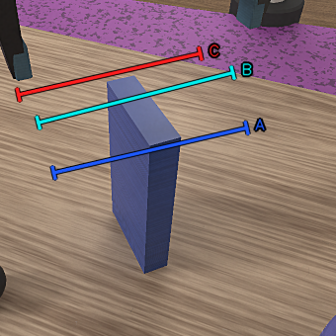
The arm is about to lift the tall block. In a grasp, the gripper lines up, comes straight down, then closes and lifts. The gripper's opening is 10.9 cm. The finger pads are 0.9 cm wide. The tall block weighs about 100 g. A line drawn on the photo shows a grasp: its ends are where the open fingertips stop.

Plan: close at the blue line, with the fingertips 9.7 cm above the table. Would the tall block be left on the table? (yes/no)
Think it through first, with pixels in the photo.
Open fingertips: (53, 172) and (246, 127)
Way in: clear.
The fingers overlap it by 1.5 cm from their tips.
Width at the pads: 1.7 cm
Once gripped, the pads press on it head-on.
Weight: about 100 g
Center of mass: (139, 181), 1.7 cm horizontally from the middle of where it's gripped
The pads can hold that.
Answer: no
